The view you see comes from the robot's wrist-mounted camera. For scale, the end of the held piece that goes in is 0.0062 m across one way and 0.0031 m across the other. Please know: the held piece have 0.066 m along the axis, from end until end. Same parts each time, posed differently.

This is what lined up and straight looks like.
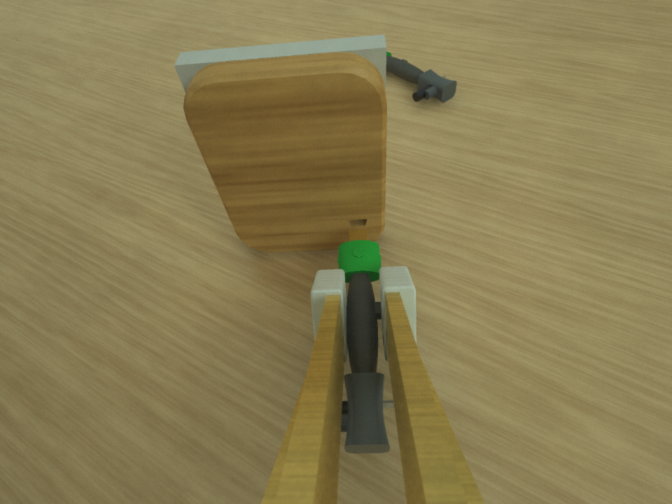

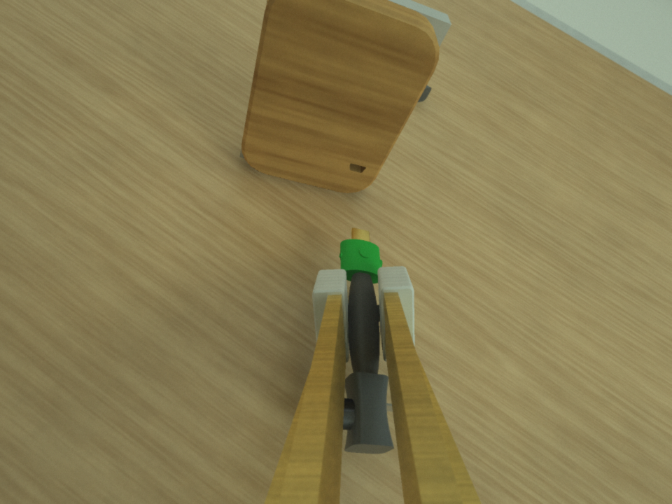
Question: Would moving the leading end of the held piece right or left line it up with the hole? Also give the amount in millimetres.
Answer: 0.1 mm right
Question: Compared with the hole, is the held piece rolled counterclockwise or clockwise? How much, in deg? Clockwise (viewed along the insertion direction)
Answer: 0 degrees
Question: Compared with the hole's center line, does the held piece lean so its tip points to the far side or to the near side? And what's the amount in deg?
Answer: 0 degrees
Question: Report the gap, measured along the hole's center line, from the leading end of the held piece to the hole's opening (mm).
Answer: 31.8

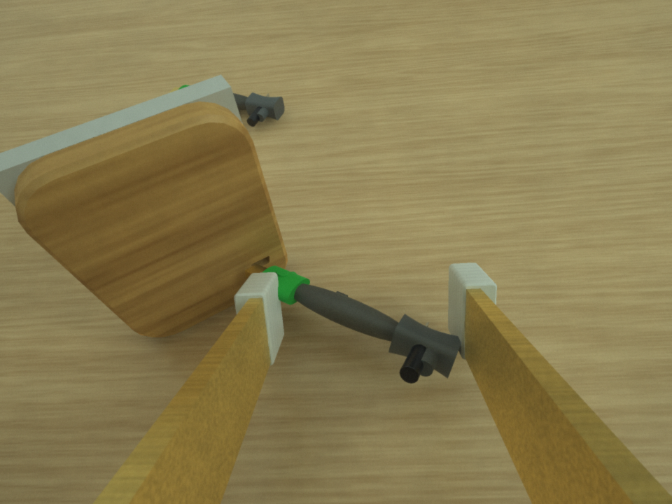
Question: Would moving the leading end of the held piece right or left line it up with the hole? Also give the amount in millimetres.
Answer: 4.1 mm right
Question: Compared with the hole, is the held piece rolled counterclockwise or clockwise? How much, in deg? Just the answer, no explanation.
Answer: 32 degrees clockwise
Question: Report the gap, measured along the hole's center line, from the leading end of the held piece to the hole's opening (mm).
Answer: 1.8

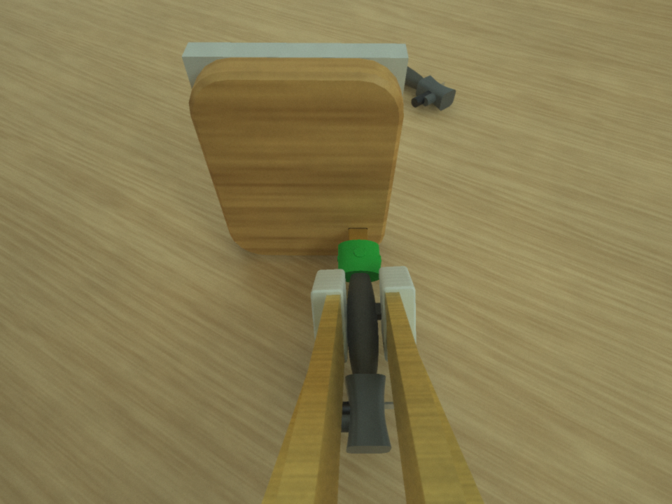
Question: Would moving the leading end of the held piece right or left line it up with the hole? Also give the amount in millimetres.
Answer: 0.0 mm
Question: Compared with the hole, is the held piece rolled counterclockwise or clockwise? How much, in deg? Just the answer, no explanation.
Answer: 0 degrees
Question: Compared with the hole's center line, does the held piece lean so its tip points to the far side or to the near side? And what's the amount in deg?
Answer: 0 degrees
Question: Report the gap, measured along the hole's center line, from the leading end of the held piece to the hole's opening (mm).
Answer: 0.2

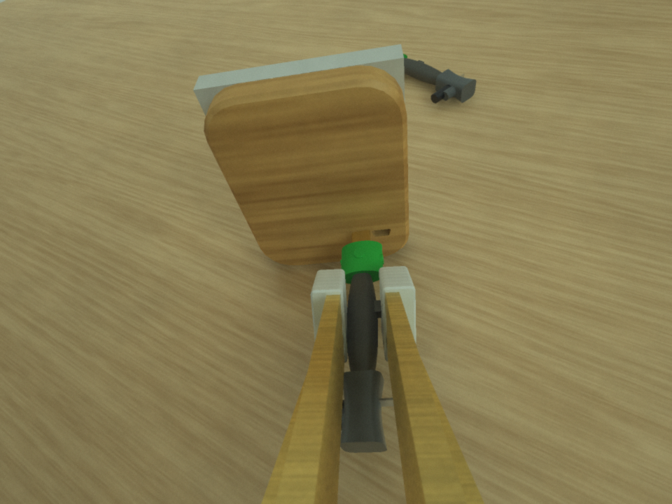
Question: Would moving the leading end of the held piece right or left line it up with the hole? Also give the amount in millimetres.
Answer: 6.5 mm right
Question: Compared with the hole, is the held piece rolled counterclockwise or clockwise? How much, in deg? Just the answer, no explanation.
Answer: 5 degrees counterclockwise
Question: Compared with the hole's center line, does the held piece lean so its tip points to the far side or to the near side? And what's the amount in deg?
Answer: 2 degrees to the far side
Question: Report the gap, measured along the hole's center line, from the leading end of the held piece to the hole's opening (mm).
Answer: 0.5

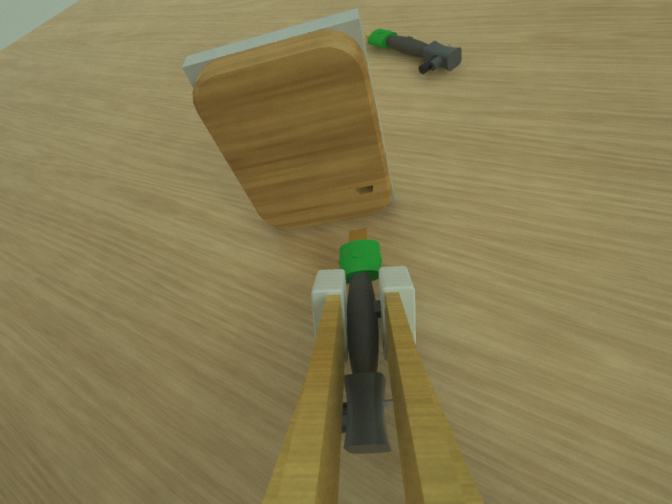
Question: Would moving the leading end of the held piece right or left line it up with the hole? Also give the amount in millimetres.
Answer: 3.0 mm right
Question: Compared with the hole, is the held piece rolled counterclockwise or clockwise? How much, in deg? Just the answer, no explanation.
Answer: 1 degree counterclockwise
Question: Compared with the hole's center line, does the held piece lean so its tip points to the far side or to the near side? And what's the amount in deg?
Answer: 0 degrees
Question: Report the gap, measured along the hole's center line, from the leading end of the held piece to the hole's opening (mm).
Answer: 20.0

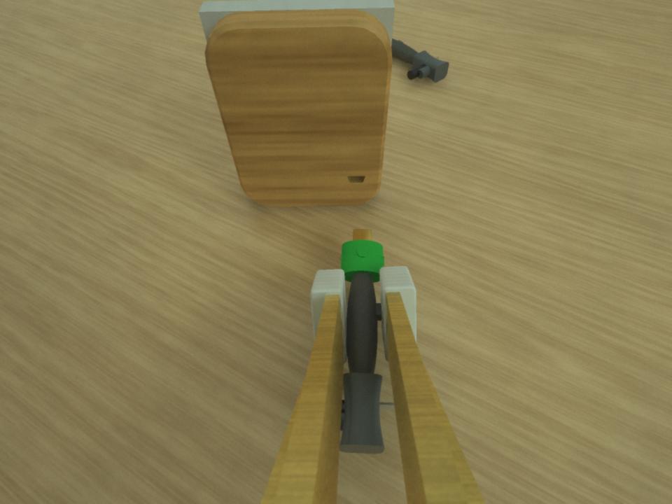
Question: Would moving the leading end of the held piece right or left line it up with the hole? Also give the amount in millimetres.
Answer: 1.3 mm left
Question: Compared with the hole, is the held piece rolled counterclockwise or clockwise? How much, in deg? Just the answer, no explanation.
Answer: 1 degree clockwise
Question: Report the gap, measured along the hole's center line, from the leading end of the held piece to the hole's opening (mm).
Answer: 23.8

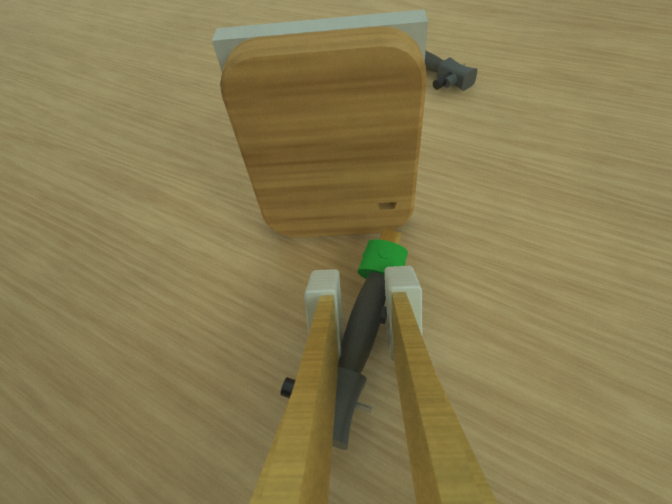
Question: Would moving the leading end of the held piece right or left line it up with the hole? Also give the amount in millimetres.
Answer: 0.8 mm left
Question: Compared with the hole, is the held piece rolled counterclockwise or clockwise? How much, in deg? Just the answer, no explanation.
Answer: 6 degrees clockwise
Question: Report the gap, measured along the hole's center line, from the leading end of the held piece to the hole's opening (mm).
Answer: 9.2
